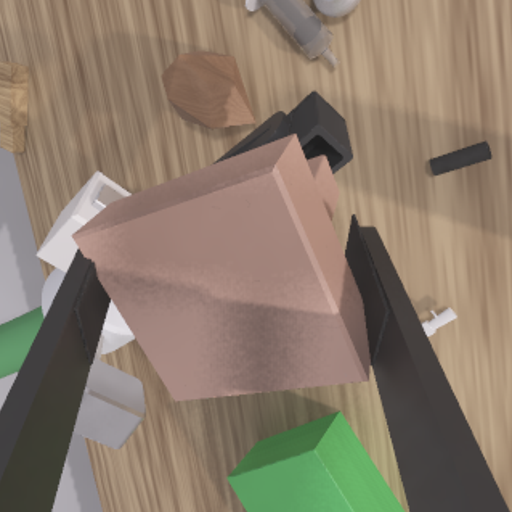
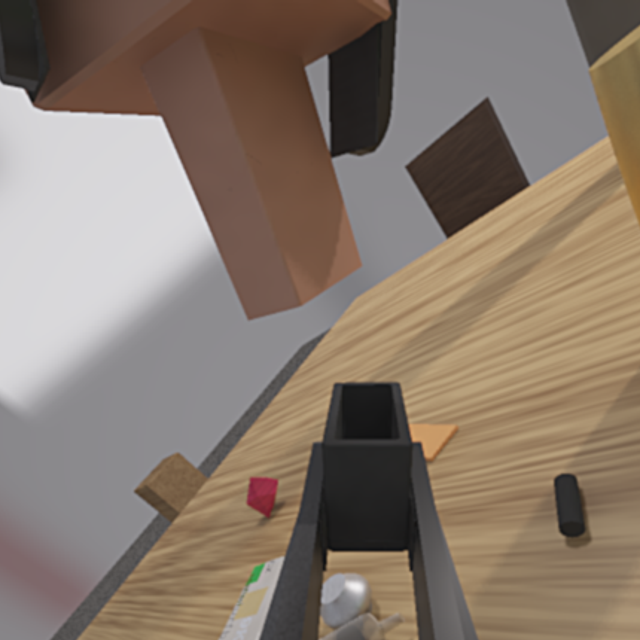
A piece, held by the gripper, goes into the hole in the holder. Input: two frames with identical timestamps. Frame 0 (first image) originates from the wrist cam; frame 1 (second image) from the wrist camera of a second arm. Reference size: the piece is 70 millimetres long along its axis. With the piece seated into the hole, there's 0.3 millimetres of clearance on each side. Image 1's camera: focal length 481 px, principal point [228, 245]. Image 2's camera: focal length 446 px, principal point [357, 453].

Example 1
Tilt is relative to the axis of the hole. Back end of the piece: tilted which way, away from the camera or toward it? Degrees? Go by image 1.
Toward the camera, 11°
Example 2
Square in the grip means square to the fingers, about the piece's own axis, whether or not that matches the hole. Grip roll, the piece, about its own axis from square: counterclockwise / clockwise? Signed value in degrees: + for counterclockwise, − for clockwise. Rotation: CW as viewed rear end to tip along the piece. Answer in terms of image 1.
+26
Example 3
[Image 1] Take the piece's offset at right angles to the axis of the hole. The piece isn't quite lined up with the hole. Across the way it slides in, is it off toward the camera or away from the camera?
toward
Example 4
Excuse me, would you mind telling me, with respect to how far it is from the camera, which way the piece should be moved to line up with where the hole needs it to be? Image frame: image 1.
Farther from the camera
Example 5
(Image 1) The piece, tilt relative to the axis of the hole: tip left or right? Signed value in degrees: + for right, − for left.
+12
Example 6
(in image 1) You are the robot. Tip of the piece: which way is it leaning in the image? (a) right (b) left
a
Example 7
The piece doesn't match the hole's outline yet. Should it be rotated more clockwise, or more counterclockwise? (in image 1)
It should be rotated more counterclockwise.
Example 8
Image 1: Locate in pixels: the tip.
[279, 191]
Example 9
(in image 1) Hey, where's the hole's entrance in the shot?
[294, 177]
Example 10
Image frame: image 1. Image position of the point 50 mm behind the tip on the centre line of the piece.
[238, 265]
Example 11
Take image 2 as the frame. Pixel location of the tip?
[310, 290]
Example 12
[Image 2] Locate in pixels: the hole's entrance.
[366, 408]
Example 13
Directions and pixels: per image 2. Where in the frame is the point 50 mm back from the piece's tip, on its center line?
[226, 50]
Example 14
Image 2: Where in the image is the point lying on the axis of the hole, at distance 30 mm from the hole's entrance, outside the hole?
[366, 295]
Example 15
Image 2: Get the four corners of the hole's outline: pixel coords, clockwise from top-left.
[342, 384], [391, 384], [400, 439], [333, 439]
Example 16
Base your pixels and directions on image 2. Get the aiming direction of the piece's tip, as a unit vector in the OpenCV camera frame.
[0.30, 0.84, 0.46]
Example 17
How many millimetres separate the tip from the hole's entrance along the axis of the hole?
30.8 mm
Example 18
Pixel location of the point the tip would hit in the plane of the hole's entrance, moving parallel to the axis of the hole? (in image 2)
[317, 401]
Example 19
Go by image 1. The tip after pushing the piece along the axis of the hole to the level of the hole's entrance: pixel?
[279, 148]
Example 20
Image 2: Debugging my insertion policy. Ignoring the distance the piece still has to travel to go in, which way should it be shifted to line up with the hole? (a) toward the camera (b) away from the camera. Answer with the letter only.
a
